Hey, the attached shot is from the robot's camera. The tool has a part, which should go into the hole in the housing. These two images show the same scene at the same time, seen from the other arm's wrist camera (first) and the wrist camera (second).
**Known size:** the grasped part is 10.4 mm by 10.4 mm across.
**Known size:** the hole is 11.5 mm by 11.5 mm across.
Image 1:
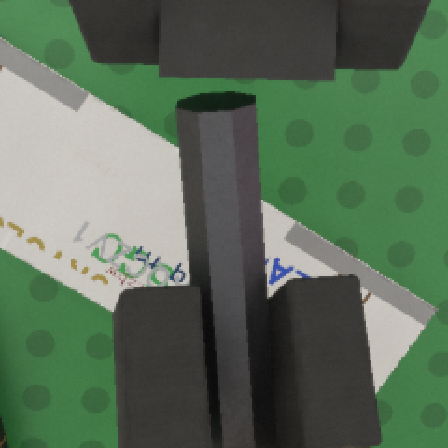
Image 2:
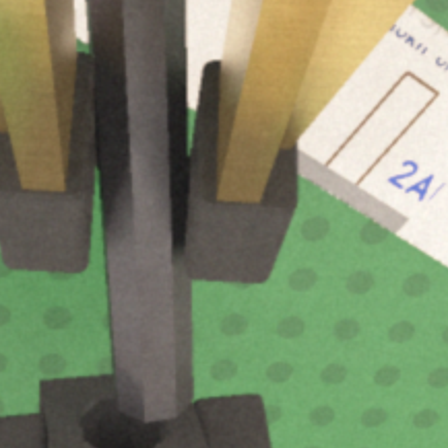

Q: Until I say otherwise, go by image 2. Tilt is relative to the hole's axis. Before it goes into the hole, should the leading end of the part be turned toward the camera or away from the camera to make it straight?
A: away
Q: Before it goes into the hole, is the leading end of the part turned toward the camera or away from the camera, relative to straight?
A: toward
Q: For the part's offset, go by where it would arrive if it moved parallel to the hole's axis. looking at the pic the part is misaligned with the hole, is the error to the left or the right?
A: to the right
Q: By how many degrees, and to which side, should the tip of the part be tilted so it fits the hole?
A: 5° to the left
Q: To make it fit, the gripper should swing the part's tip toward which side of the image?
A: Left
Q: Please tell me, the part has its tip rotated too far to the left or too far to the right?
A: Too far to the right.
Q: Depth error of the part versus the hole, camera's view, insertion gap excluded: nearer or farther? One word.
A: farther
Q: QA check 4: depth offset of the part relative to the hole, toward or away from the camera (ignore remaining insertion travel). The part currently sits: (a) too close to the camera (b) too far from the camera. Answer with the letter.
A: b
